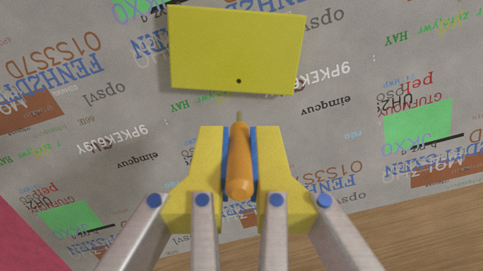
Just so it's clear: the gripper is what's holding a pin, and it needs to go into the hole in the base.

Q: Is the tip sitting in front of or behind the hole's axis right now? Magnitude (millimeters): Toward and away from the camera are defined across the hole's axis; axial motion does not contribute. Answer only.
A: 2.4 mm behind
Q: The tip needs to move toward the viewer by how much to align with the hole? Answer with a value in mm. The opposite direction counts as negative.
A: 2.4
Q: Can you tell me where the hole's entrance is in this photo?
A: (238, 81)
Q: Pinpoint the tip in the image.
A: (239, 110)
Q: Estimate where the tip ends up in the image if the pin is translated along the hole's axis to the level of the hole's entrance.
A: (238, 84)
